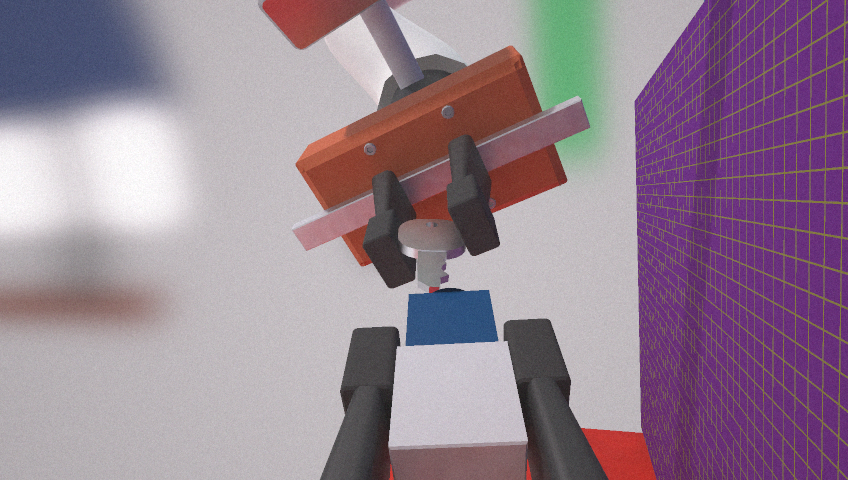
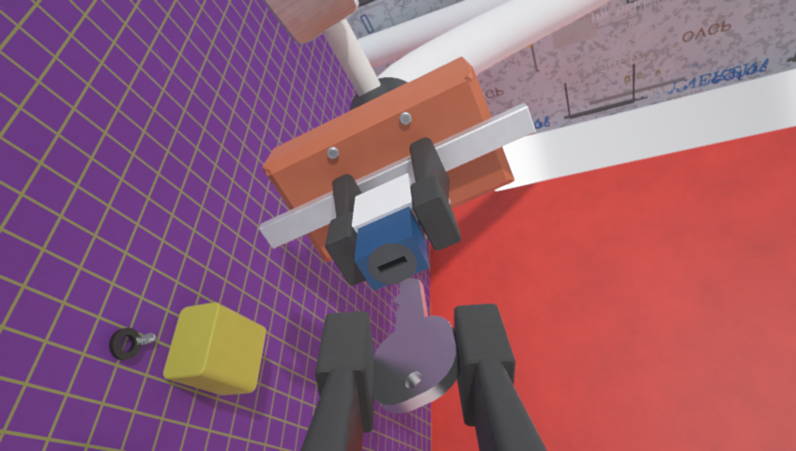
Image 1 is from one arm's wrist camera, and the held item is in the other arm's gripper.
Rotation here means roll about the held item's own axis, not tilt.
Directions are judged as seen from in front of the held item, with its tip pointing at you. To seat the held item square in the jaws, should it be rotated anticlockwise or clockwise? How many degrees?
28 deg anticlockwise
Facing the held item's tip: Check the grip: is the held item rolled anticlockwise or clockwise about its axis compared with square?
clockwise
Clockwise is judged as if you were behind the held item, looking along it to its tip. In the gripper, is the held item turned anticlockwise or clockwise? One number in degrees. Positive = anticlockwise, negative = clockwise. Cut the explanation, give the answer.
28
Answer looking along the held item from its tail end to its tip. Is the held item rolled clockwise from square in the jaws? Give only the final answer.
no
